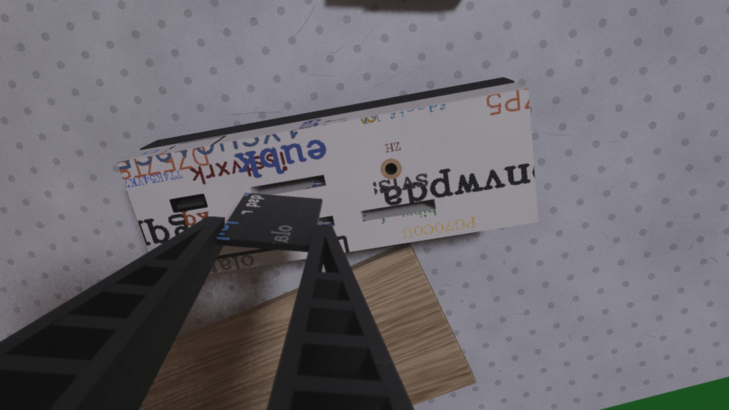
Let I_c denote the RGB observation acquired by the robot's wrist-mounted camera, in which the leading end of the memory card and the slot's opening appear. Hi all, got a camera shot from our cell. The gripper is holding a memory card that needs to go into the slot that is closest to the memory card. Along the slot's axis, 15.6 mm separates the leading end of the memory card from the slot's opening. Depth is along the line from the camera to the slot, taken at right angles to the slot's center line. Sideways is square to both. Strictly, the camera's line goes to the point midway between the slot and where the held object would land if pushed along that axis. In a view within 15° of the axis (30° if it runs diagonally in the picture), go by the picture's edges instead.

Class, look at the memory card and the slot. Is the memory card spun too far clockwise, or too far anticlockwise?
clockwise
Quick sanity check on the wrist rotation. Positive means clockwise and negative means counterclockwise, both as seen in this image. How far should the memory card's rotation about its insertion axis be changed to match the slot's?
-15°
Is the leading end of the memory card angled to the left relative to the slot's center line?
yes
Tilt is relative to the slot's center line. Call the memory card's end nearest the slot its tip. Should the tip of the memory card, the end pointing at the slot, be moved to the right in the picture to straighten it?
Yes
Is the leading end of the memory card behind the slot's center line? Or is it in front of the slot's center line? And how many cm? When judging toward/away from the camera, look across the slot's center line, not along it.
0.14 cm in front
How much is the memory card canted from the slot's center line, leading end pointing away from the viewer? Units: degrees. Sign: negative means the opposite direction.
-2
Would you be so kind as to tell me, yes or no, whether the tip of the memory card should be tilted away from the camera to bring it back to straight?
Yes
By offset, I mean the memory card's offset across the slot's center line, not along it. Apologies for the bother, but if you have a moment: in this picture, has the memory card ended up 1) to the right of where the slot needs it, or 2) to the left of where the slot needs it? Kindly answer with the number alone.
1
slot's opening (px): (288, 186)
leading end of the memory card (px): (284, 198)
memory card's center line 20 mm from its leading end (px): (272, 225)
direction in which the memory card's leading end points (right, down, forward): [0.01, -0.38, 0.92]
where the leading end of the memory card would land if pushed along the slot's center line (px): (292, 184)
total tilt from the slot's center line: 3 degrees
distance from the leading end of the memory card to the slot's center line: 0.16 cm
